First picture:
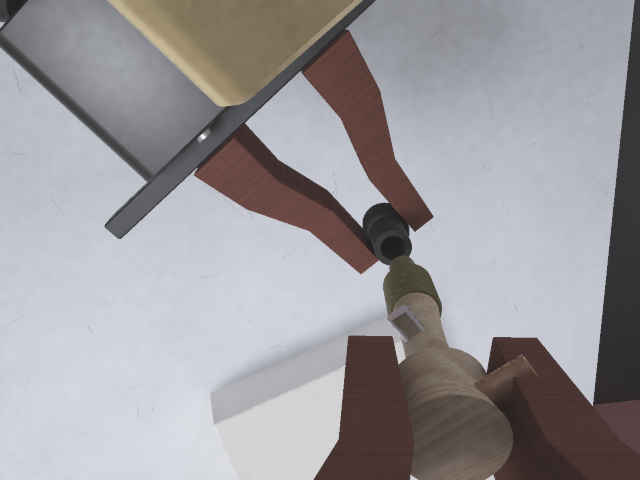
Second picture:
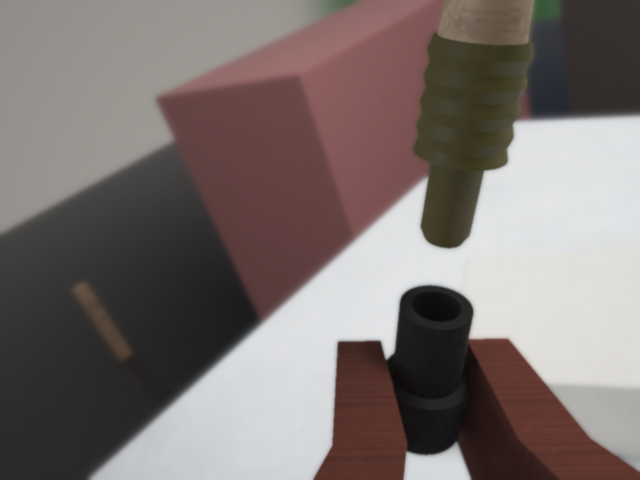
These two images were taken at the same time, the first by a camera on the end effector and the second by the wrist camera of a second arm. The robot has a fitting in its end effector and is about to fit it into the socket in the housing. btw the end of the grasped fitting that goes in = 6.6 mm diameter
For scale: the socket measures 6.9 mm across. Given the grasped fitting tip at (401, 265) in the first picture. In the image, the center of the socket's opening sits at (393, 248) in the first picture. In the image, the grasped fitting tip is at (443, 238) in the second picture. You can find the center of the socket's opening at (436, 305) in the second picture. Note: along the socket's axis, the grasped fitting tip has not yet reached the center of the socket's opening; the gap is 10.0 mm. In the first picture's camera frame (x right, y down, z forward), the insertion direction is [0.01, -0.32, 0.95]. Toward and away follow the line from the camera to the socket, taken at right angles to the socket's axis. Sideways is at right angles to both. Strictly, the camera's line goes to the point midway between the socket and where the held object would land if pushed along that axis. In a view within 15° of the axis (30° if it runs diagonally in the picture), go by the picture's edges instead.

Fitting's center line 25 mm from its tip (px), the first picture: (415, 313)
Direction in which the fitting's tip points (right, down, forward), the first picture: [0.04, -0.35, 0.94]
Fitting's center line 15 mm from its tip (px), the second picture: (464, 128)
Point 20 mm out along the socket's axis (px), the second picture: (456, 173)
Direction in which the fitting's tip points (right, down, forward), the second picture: [-0.04, 0.86, 0.50]
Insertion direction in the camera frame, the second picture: [0.00, 0.86, 0.51]
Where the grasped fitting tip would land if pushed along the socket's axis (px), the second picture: (434, 299)
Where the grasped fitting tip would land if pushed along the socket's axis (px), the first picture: (396, 251)

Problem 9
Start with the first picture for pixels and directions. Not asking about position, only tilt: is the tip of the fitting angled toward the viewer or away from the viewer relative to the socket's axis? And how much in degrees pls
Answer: 1° toward

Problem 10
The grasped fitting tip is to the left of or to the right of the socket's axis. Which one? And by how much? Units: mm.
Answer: 0.4 mm right

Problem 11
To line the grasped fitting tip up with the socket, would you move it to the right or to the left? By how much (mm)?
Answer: 0.4 mm left

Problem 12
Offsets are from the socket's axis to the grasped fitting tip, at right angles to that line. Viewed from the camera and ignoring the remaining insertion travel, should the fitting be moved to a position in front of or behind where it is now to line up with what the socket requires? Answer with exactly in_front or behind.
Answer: in_front

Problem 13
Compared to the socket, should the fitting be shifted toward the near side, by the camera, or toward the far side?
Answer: Toward the near side, 1.4 mm.

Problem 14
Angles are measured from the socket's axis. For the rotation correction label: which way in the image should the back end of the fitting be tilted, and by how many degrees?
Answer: Right, 2°

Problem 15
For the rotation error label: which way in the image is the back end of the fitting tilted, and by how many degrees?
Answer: Left, 2°
